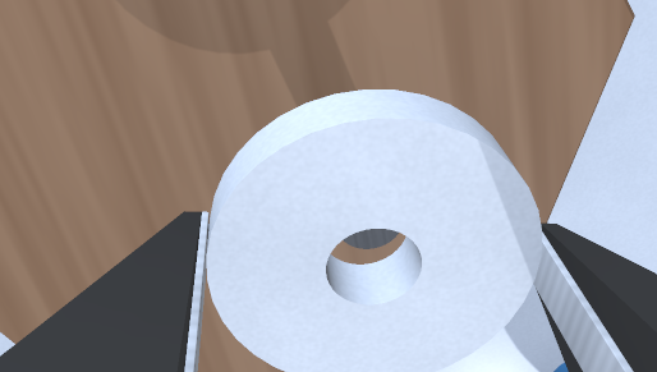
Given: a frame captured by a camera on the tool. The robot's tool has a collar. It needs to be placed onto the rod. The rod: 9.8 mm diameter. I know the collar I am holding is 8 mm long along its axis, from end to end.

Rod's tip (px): [369, 221]
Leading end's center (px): [363, 229]
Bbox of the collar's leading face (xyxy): [210, 89, 518, 341]
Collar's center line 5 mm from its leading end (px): [369, 251]
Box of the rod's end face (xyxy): [335, 193, 403, 248]
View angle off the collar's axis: 37°
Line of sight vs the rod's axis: 37°
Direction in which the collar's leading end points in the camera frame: [-0.03, -0.47, 0.88]
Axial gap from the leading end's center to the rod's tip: 2.1 mm
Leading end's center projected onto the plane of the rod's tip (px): [361, 220]
